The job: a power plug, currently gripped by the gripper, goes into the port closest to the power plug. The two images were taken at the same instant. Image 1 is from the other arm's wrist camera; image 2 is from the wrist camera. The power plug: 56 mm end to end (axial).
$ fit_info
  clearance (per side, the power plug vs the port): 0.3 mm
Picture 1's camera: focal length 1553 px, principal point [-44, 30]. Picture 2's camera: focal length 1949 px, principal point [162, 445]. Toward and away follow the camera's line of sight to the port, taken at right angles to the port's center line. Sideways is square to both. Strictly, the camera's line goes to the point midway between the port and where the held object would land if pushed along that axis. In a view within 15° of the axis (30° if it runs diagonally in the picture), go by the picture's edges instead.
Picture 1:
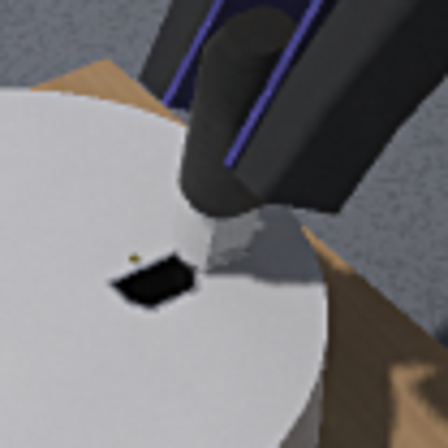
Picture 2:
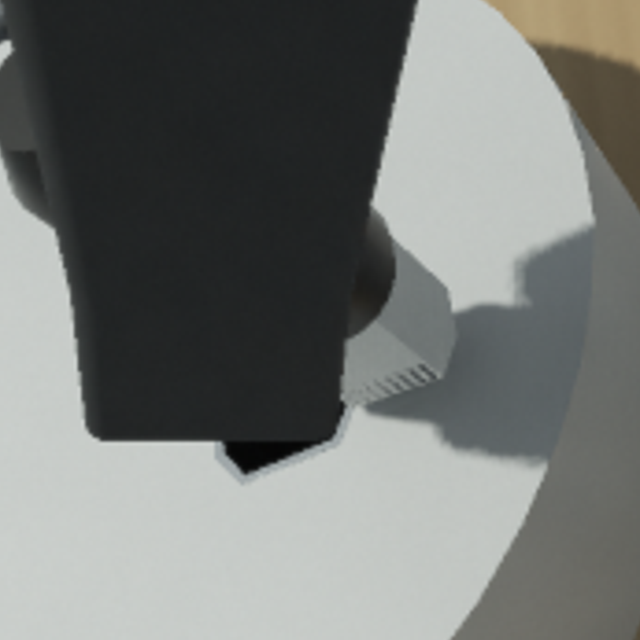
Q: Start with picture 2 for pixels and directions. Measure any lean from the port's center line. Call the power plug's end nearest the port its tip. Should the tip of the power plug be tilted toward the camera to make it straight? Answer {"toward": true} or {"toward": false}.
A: {"toward": true}

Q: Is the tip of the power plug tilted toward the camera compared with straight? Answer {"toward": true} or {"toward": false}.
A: {"toward": false}

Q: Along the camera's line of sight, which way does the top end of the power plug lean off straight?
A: Toward the camera

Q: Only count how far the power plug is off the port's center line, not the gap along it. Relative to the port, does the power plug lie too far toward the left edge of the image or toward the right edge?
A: It lies too far toward the right edge.

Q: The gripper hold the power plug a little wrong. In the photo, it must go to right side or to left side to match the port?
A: Left side

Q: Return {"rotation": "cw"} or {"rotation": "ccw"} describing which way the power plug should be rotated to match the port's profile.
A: {"rotation": "ccw"}

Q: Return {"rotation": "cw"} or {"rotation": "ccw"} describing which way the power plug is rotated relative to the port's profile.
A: {"rotation": "cw"}
